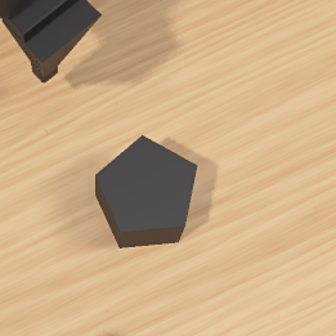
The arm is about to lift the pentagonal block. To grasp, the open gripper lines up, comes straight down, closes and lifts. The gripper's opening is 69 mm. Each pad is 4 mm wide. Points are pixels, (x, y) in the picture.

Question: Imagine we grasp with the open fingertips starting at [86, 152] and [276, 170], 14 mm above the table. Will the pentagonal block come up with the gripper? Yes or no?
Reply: No
